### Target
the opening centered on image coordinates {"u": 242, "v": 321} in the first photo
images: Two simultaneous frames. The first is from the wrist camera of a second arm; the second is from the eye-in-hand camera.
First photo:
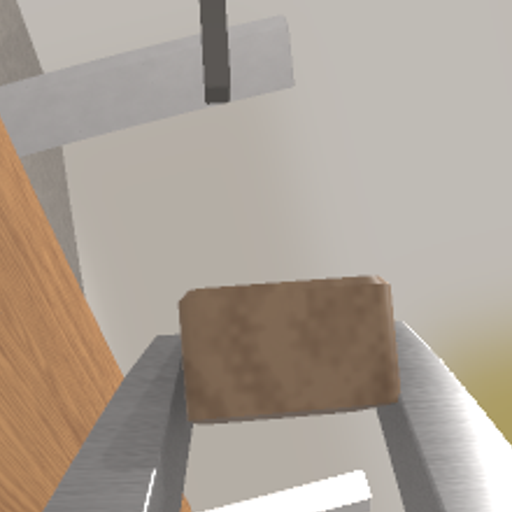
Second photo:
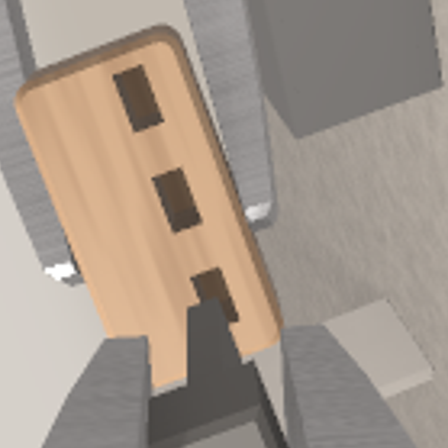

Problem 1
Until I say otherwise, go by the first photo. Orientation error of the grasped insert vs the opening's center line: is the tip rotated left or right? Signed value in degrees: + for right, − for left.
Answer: 0

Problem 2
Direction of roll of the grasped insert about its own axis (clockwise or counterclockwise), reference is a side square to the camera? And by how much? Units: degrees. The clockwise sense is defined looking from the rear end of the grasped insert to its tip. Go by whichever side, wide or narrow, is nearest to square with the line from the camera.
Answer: Counterclockwise, 1°

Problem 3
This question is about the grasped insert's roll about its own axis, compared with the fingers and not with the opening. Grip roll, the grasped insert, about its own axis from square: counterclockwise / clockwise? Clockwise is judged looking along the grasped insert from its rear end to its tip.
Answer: Counterclockwise

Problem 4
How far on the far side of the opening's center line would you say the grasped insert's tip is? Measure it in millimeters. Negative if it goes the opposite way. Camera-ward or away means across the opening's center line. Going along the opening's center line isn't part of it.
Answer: -6.6

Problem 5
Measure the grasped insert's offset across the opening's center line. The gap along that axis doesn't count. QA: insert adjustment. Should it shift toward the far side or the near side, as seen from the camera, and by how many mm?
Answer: Far side, 6.6 mm

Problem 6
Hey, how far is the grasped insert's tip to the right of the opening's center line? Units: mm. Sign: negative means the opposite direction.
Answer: -1.3

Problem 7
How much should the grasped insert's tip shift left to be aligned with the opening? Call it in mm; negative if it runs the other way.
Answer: -1.3
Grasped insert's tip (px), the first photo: x=217, y=95
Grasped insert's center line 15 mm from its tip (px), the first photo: x=212, y=12
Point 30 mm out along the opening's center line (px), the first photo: x=229, y=144
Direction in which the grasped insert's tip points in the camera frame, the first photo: [0.09, 0.99, -0.10]
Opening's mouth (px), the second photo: x=215, y=298
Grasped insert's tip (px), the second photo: x=213, y=331
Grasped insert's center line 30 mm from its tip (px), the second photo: x=219, y=417
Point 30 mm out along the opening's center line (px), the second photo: x=220, y=363
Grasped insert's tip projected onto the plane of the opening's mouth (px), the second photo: x=209, y=257
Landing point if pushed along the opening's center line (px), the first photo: x=234, y=317
